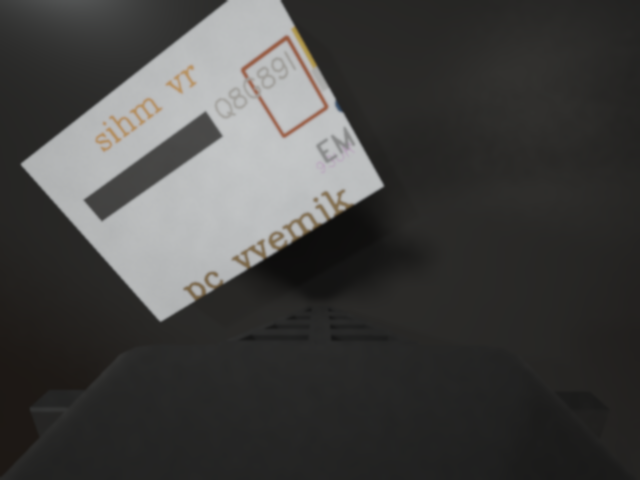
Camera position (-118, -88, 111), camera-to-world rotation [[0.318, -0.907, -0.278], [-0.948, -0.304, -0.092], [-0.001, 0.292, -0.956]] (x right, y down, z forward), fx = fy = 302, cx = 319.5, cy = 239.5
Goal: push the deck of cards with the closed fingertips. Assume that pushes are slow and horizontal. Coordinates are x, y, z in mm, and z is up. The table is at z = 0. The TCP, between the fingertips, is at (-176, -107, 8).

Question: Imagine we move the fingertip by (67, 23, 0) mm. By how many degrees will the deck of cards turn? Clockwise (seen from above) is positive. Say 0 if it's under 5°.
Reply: -37
